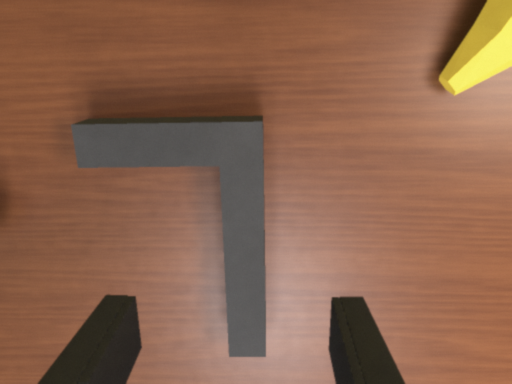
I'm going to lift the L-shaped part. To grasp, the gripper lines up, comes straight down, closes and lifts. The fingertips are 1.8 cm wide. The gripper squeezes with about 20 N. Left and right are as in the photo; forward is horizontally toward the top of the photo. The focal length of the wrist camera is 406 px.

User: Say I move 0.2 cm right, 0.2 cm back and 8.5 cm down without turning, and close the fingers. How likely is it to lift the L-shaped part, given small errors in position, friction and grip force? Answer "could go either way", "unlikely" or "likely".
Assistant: could go either way

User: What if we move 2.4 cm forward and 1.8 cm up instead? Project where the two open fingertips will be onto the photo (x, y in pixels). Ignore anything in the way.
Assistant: (107, 282) and (346, 284)

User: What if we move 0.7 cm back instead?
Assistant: (141, 340) and (328, 342)
